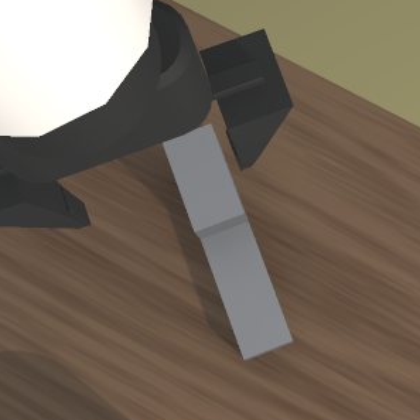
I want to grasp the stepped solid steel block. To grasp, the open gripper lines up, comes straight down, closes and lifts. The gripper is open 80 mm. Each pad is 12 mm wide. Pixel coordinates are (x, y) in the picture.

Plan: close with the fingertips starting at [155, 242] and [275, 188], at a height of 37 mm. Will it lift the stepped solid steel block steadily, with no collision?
Yes
